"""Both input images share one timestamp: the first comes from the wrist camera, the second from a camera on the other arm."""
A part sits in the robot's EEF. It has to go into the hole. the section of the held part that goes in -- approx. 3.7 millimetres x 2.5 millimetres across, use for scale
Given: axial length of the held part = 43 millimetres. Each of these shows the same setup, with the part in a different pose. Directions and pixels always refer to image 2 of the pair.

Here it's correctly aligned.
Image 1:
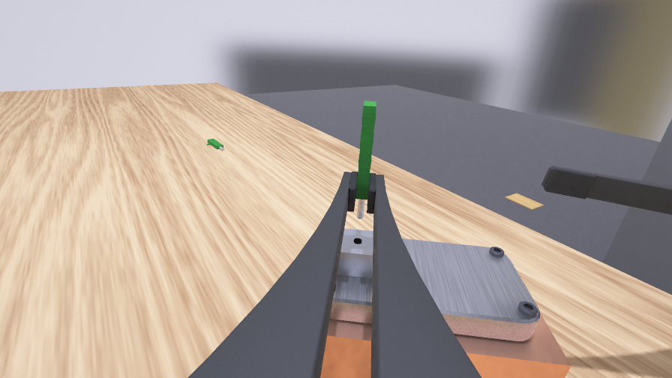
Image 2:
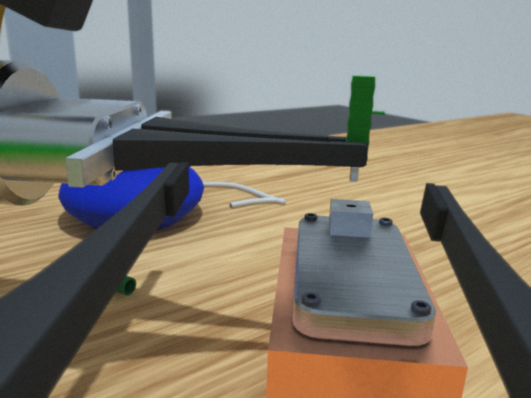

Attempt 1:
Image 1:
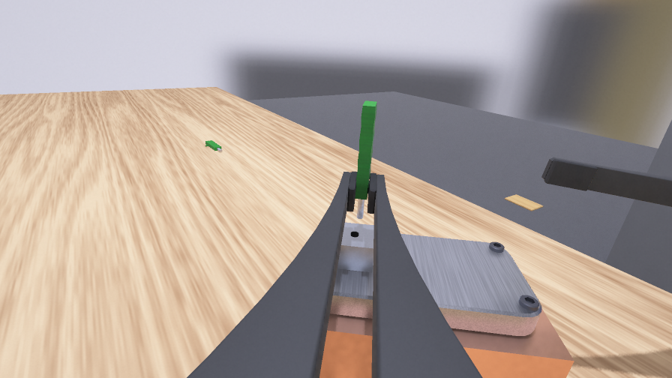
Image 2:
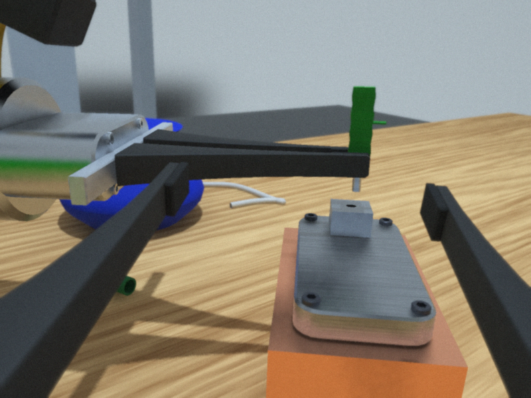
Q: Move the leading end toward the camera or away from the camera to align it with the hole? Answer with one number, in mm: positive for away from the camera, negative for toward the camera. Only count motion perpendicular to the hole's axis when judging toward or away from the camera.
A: 1.3
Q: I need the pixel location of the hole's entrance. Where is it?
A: [351, 205]

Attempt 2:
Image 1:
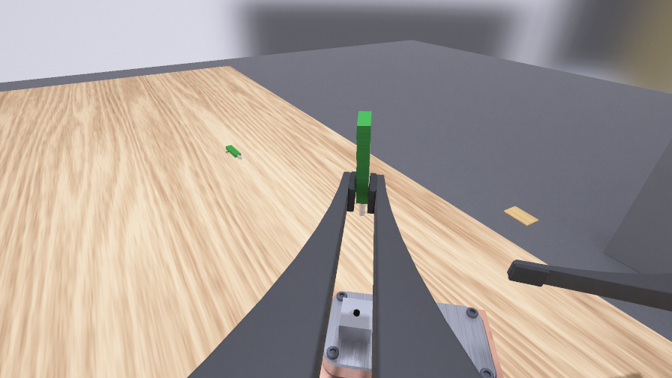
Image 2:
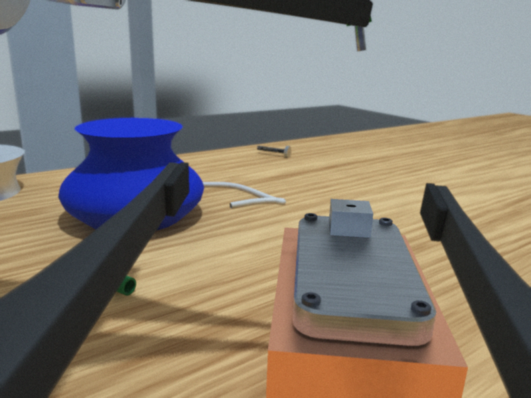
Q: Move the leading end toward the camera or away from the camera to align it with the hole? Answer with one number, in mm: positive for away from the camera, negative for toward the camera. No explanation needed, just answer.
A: -0.6
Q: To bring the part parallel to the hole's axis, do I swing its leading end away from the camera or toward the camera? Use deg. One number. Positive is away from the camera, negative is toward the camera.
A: 0
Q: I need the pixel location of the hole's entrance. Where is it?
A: [351, 205]

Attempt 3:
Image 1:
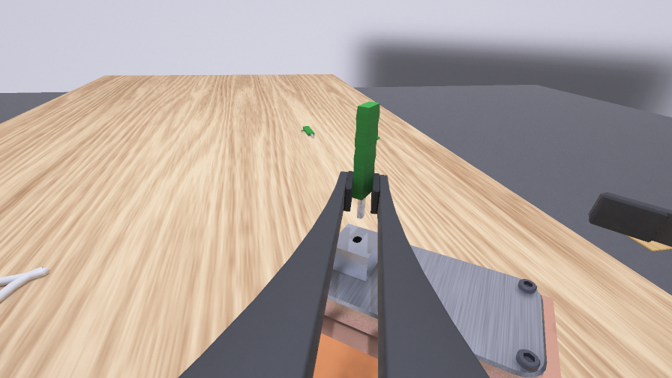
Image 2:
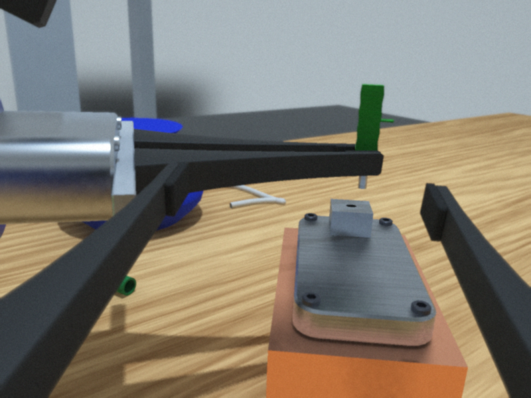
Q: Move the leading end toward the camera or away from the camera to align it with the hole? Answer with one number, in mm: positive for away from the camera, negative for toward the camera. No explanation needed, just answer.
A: -1.4
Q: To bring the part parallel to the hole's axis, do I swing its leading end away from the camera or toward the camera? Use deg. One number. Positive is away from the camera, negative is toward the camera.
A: 0
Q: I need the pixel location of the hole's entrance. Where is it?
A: [351, 205]
